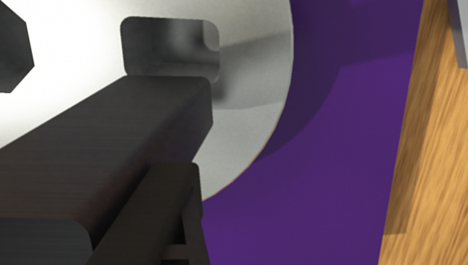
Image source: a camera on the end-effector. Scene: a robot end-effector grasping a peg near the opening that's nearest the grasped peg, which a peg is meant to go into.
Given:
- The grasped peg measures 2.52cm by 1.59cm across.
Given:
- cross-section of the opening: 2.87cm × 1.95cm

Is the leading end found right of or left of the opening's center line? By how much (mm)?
Right, 0.9 mm

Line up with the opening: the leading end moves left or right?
Left

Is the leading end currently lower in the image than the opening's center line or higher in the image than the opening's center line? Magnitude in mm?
Lower, 12.3 mm

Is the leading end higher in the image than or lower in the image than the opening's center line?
Lower

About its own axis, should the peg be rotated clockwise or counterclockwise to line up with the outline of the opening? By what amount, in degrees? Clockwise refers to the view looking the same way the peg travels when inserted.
Clockwise, 2°

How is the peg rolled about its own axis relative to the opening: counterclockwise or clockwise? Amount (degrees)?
Counterclockwise, 2°

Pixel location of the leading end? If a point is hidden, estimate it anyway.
(167, 103)

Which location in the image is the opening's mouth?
(170, 51)

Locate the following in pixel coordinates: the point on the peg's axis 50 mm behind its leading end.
(48, 219)

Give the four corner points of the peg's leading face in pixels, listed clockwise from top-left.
(117, 75), (209, 76), (213, 130), (126, 128)

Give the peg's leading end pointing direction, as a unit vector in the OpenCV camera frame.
[0.03, -0.34, 0.94]

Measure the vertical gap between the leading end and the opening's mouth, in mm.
11.0 mm
